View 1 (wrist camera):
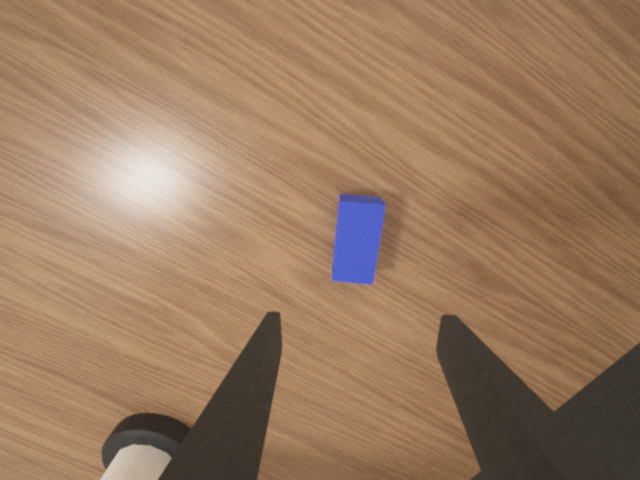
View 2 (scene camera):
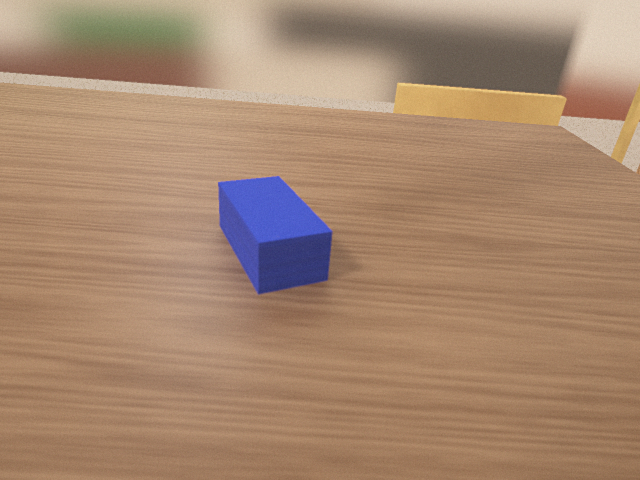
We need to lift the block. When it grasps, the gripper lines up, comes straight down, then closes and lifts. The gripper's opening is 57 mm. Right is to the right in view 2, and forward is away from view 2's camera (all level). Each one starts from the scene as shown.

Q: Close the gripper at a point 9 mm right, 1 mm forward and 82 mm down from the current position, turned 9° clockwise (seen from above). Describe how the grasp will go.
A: The fingers miss it, and close on air.

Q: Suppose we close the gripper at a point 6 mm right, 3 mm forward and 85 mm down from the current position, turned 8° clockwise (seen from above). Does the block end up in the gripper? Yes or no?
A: No

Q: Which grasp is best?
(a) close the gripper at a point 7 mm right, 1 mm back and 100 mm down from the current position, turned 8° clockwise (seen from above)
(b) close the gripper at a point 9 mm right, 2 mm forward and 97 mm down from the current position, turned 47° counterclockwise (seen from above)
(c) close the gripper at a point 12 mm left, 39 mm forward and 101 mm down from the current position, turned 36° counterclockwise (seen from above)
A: (a)

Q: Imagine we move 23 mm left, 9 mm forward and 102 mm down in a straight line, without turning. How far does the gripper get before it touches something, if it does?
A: About 92 mm

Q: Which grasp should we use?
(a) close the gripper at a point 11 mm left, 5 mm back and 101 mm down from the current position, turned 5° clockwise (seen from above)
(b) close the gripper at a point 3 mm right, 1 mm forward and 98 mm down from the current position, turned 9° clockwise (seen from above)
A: (b)
